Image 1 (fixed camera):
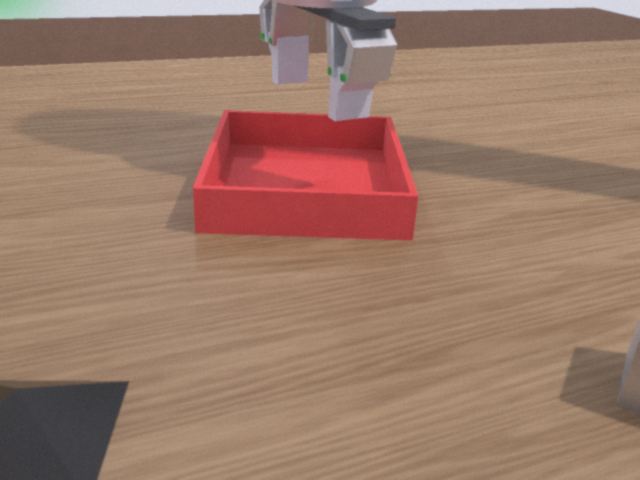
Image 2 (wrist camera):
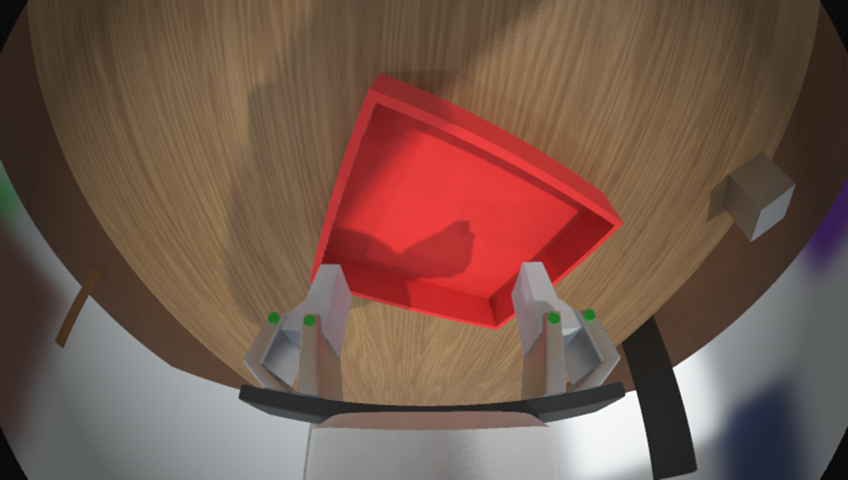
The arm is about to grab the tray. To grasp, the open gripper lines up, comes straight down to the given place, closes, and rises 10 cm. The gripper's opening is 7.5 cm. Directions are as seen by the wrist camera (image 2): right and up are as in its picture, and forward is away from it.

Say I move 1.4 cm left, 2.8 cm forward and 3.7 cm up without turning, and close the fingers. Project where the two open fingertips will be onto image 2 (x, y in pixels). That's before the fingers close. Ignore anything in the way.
(335, 205) and (474, 202)

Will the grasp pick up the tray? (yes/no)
no

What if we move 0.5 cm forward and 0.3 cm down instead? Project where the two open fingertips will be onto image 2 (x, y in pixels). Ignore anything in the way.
(349, 285) and (512, 283)

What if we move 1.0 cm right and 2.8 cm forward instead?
(379, 274) and (518, 272)

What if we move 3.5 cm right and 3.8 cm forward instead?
(425, 272) and (551, 269)

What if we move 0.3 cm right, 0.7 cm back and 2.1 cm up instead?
(347, 232) and (527, 230)
